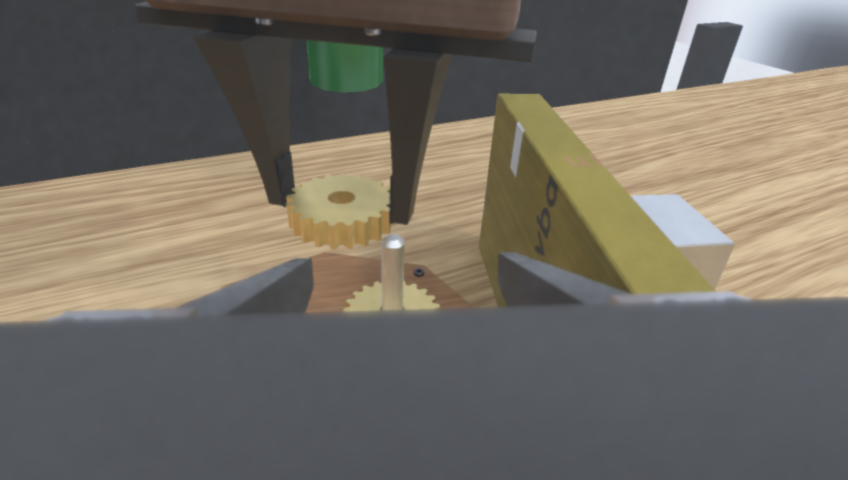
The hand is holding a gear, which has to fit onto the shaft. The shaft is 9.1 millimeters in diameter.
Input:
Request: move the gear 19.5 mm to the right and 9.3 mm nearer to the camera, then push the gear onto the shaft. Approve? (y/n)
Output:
Yes. It's already straight, so go ahead.
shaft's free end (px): [393, 237]
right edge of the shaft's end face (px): [399, 237]
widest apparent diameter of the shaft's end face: 13 px
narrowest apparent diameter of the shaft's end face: 7 px
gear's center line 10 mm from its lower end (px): [341, 197]
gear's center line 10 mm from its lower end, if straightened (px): [341, 197]
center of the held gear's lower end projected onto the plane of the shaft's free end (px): [342, 225]
